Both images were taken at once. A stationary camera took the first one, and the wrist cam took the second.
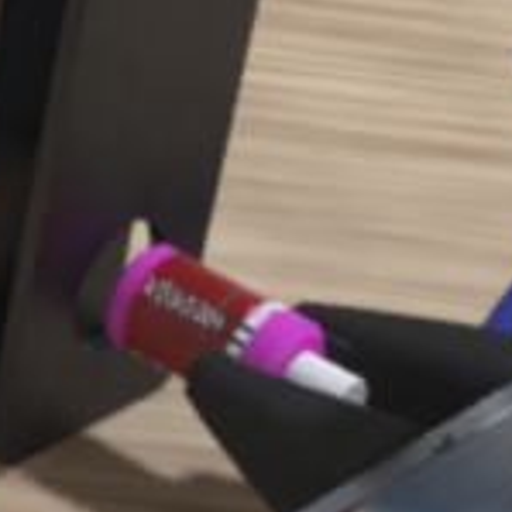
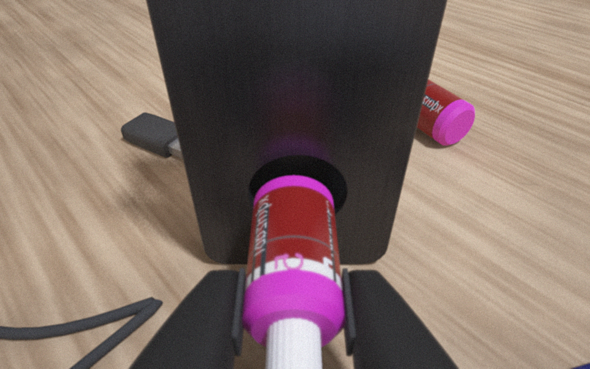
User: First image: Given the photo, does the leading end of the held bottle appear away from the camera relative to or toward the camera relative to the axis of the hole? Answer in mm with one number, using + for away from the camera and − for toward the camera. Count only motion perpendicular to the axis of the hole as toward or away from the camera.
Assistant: -1.9
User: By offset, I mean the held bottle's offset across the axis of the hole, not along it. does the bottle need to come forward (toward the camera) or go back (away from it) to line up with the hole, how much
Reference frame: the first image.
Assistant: back, 1.9 mm
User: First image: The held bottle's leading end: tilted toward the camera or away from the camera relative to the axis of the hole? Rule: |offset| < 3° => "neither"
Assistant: neither
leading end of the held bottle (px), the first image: (134, 290)
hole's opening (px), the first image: (119, 286)
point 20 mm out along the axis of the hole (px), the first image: (201, 331)
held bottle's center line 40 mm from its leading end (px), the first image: (303, 381)
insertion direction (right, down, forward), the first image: [-0.73, -0.40, 0.55]
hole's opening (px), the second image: (297, 194)
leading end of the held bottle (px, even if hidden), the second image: (293, 200)
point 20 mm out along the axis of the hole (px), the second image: (298, 249)
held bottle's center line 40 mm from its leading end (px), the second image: (293, 339)
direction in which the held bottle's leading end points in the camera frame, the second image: [0.00, -0.67, 0.75]
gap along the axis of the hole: 4.3 mm
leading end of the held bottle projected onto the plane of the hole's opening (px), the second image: (293, 190)
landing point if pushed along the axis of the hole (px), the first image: (117, 281)
